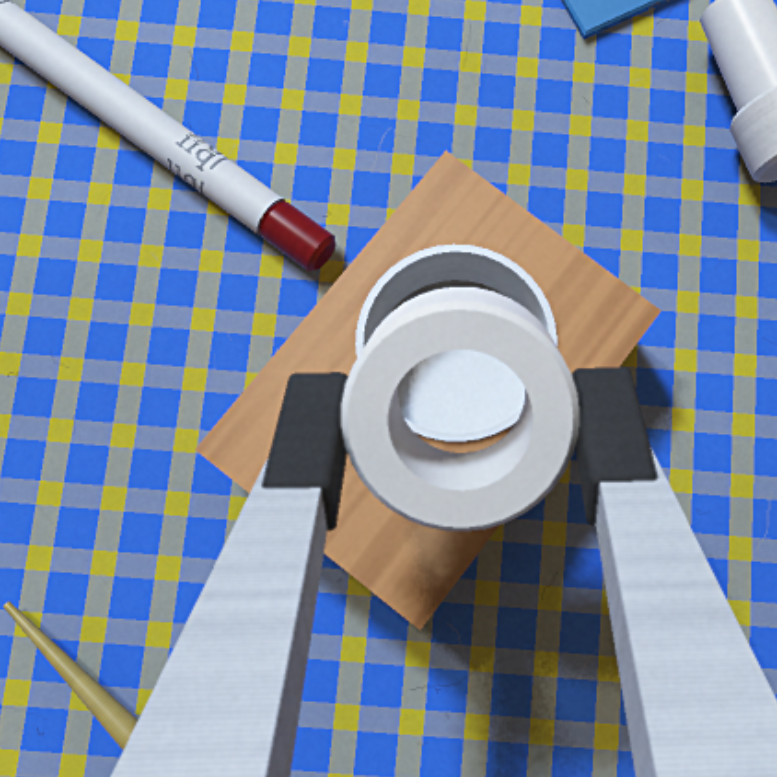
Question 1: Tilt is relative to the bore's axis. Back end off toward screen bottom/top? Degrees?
Toward screen bottom, 22°
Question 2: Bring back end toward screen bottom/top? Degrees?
Toward screen top, 22°
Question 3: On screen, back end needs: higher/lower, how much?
Higher, 22°
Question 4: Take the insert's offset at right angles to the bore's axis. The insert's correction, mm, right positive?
-0.7 mm
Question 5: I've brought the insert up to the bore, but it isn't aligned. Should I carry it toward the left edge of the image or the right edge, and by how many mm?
The left edge, 0.7 mm
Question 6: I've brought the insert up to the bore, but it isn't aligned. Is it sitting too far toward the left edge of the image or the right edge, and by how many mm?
The right edge, 0.7 mm
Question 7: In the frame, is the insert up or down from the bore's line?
It's down from the line in the frame.
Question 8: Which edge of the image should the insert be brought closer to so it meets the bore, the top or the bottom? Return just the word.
top
